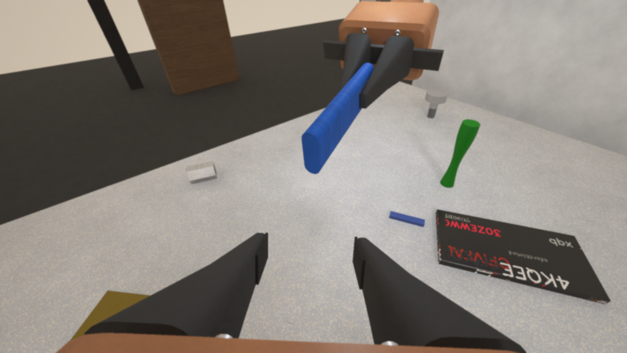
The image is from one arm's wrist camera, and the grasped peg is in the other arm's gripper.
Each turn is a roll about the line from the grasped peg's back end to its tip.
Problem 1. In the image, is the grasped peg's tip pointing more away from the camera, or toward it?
Toward

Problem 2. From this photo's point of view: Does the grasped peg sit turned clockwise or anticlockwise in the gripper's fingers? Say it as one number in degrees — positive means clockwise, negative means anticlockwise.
0.0
